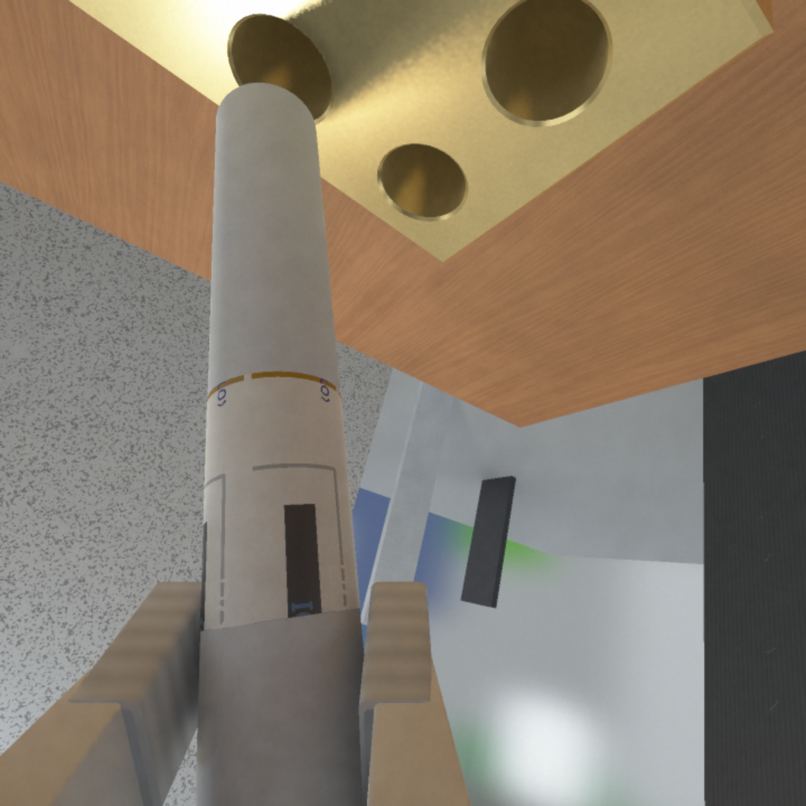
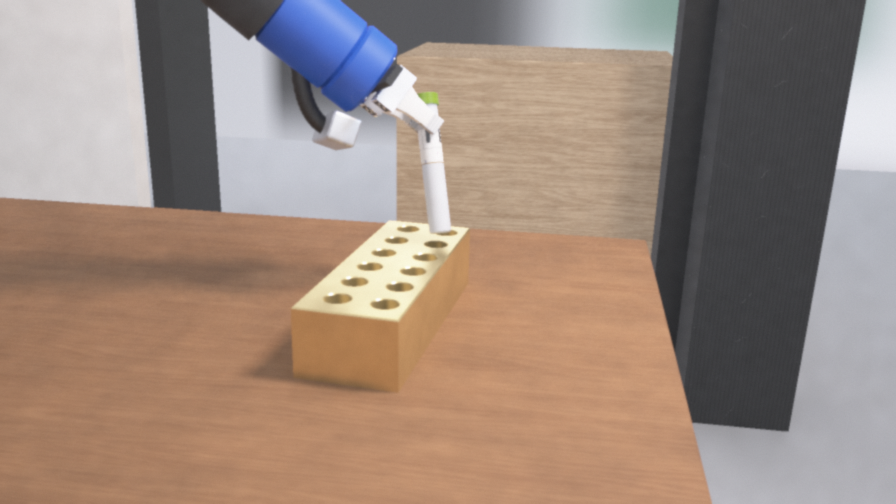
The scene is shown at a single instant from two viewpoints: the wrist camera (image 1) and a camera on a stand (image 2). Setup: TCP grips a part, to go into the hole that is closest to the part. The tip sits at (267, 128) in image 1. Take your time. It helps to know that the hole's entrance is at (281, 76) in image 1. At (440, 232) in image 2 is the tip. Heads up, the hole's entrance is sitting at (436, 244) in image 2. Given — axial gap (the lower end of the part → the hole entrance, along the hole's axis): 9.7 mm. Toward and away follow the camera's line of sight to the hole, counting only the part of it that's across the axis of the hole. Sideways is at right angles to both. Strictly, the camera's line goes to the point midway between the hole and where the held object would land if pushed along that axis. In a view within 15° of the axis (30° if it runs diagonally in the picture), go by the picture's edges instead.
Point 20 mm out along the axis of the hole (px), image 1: (242, 150)
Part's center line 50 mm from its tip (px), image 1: (275, 362)
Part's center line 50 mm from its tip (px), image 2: (433, 172)
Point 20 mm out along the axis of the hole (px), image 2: (436, 220)
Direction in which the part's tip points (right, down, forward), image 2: [0.11, 0.99, -0.02]
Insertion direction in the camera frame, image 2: [-0.02, 0.94, 0.33]
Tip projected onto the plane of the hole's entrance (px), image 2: (440, 243)
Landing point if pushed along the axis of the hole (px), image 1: (284, 94)
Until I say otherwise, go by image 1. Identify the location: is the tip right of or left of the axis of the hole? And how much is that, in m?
Right, 0.0019 m
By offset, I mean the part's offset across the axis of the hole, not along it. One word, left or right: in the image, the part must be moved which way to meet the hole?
left
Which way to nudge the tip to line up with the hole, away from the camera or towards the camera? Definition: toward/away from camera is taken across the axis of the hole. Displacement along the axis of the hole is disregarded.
Towards
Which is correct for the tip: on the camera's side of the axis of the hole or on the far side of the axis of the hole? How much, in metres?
Far side, 0.0029 m
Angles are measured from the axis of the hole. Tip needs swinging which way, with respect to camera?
Toward the camera.
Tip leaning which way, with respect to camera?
Away from the camera.
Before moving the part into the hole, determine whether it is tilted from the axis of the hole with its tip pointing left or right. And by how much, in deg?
Left, 17 deg
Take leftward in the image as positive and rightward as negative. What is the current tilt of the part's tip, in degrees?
17°
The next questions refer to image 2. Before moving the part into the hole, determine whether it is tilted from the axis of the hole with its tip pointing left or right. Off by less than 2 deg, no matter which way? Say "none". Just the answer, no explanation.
Right
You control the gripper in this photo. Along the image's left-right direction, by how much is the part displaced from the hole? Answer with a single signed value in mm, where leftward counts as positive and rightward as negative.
-3.3 mm
